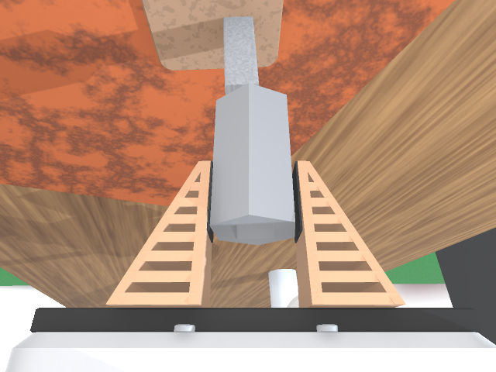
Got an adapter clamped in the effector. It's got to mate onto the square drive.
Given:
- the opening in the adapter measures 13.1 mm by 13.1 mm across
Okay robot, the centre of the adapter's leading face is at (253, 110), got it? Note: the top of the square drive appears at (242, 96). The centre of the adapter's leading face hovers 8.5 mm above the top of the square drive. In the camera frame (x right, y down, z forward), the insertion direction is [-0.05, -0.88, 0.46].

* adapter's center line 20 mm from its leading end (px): (253, 156)
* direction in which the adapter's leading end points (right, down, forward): [0.00, -0.89, 0.45]
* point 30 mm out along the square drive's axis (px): (246, 163)
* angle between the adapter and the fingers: 0°
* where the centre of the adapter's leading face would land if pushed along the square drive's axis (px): (251, 92)
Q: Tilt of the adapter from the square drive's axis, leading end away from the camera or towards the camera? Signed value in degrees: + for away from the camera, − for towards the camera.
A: -1
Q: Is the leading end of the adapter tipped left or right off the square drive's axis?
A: right
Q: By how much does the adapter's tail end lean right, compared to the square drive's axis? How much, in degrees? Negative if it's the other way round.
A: -3
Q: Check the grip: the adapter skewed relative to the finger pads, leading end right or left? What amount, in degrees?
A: 0°
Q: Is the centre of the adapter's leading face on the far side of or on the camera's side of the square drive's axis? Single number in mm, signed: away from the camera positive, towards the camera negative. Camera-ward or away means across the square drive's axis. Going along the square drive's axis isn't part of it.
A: -1.8
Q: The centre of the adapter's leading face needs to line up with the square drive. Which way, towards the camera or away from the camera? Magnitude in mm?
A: 1.8 mm away
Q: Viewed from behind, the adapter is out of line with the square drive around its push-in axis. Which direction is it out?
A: Counterclockwise
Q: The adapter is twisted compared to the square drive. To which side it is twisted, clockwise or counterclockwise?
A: Counterclockwise
